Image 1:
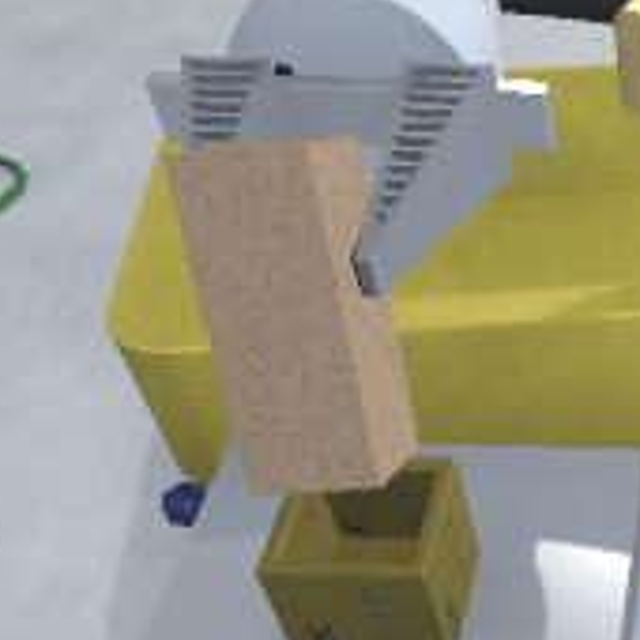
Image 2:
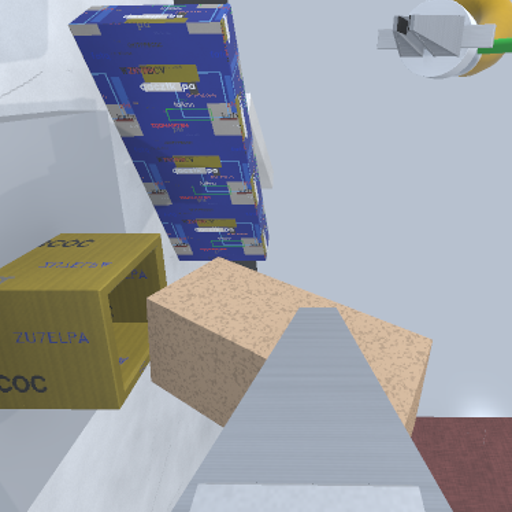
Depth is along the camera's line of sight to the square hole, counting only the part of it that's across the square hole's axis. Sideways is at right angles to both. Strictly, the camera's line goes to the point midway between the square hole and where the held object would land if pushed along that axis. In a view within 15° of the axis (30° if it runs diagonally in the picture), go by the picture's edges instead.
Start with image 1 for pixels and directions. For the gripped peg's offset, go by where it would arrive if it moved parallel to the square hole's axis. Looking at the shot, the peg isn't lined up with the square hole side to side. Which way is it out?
Left
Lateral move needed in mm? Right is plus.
1 mm
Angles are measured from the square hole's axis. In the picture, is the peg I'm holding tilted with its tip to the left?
Yes
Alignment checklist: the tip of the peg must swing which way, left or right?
right
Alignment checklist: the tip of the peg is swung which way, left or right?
left
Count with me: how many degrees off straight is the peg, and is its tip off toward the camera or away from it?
27 degrees, toward the camera.
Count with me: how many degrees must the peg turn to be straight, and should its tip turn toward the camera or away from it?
27 degrees, away from the camera.
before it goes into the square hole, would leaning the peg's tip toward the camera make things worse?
yes
